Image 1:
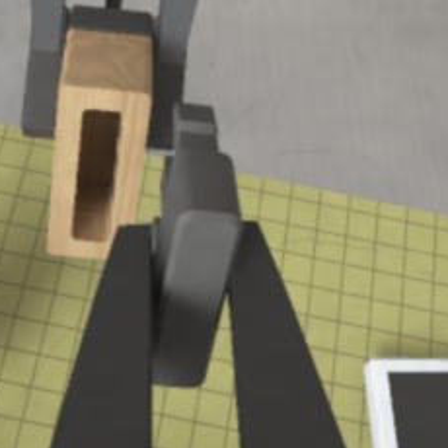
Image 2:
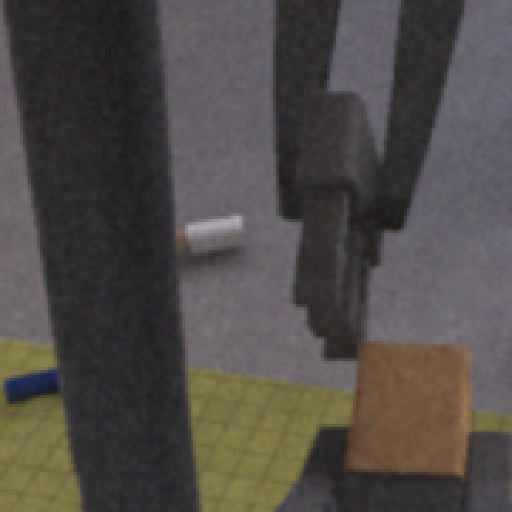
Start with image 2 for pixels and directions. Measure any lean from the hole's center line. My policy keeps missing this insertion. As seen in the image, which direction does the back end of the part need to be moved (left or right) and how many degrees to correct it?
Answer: Right, 2 degrees

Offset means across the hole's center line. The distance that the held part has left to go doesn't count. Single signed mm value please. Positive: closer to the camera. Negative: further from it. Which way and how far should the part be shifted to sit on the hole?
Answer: -7.3

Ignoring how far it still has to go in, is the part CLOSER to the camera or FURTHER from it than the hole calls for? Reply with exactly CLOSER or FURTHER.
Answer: CLOSER

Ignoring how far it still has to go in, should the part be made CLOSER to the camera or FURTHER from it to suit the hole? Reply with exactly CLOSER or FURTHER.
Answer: FURTHER

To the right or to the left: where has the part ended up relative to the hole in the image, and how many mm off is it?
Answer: To the left, 16.9 mm

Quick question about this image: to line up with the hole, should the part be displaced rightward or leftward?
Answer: It should be displaced rightward.

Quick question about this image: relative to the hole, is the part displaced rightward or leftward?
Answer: It's displaced leftward.

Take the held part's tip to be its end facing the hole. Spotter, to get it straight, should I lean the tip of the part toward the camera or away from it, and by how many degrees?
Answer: Toward the camera, 4°

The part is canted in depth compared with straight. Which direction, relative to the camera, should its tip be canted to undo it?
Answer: Toward the camera
